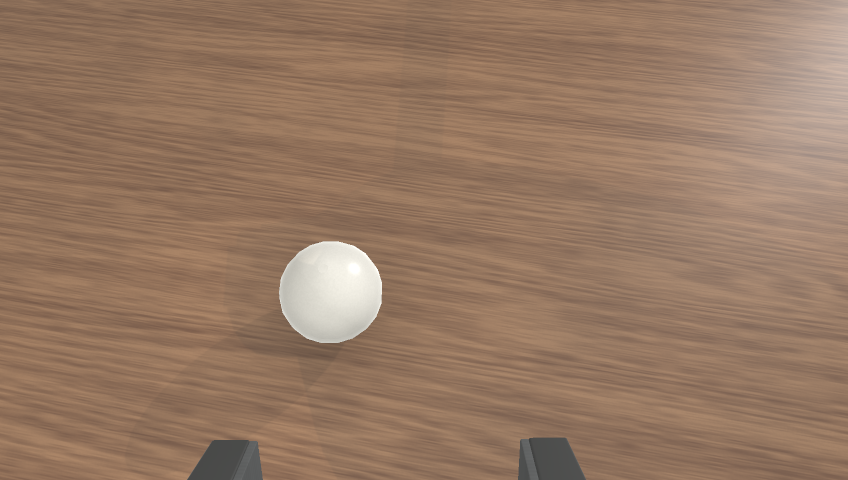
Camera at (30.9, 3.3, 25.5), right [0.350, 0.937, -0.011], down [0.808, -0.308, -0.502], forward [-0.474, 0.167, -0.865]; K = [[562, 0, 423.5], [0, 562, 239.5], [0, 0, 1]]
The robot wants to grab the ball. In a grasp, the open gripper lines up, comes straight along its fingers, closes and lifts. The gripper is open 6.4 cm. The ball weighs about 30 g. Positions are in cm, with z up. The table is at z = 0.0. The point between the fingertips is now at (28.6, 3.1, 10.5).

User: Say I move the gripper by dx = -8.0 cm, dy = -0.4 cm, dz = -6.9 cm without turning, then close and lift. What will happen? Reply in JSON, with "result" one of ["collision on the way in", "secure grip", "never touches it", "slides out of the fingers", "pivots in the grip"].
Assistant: {"result": "slides out of the fingers"}
